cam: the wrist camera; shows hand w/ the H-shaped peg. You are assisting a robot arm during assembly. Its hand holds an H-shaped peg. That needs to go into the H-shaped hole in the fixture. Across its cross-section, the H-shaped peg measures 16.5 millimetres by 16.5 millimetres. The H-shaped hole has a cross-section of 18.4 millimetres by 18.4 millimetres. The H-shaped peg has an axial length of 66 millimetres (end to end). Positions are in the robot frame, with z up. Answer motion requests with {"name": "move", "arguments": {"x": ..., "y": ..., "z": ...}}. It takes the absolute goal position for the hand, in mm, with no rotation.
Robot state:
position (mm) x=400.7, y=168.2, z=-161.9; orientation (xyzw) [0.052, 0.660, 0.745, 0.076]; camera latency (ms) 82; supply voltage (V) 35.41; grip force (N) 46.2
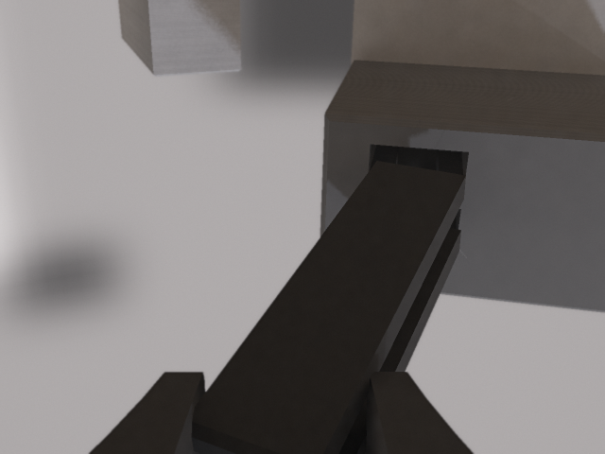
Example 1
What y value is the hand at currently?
168.2
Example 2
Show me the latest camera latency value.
82 ms
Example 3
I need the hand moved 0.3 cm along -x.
{"name": "move", "arguments": {"x": 397.7, "y": 168.2, "z": -161.9}}
